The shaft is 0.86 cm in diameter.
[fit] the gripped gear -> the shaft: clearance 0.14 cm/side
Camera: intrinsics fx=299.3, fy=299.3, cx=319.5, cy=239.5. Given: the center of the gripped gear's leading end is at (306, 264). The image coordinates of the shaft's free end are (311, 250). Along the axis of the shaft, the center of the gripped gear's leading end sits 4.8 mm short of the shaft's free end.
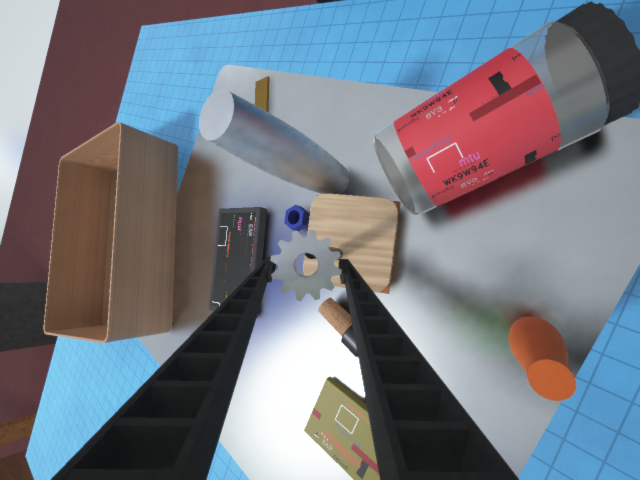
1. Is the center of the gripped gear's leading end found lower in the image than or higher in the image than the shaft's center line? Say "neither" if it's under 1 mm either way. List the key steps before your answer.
Leading end at (306, 264), shaft at (311, 250)
Gap along the axis ≈ 4.8 mm
Pushed straight on, it lands at (309, 264)
Its miss has a component of 13.7 px toward the bottom of the picture
Scale that way ≈ 1.91 px/mm
Offset = 13.7 / 1.91 = 7.2 mm
Final answer: lower
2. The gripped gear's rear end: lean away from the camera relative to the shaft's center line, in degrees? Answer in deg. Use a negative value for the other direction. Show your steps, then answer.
If it were straight, the gripped gear would be seen about 18° from end-on
It's seen about 2° from end-on
Its rear end leans 18 - 2 = 16° nearer to the camera, so its leading end points further from the camera
Final answer: -16
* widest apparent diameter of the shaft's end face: 16 px
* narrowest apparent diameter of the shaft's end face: 16 px
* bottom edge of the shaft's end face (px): (311, 258)
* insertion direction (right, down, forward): [0.26, 0.07, 0.96]
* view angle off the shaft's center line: 17°
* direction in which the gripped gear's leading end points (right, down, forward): [-0.02, 0.06, 1.00]
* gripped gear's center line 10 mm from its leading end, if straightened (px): (300, 264)
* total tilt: 17°
